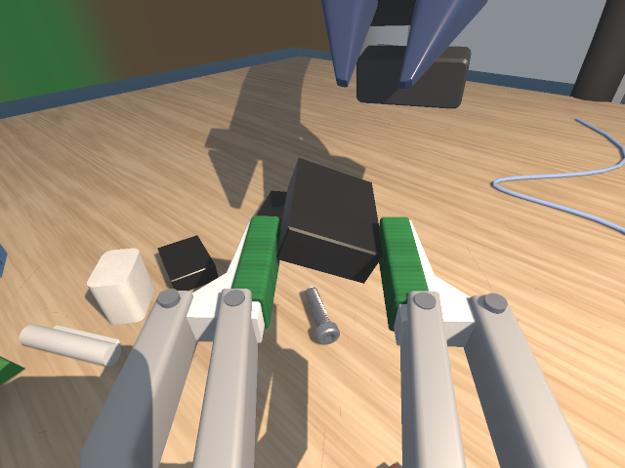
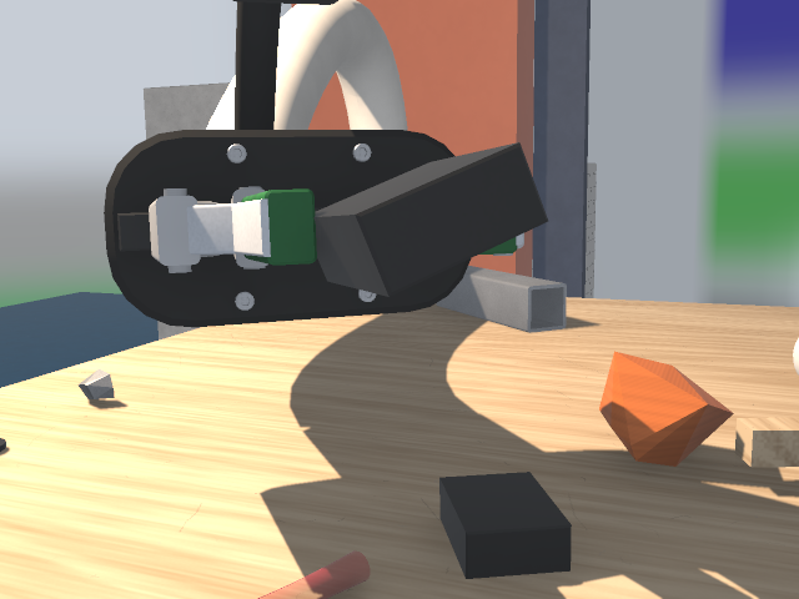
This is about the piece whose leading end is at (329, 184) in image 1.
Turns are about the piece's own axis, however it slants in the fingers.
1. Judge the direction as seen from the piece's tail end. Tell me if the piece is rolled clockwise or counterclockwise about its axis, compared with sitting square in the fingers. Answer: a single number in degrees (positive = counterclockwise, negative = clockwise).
-21
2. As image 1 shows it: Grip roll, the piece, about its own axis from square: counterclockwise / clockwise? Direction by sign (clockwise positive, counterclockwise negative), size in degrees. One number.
21
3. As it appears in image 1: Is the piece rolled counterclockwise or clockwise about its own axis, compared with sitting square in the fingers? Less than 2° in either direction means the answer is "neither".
Clockwise
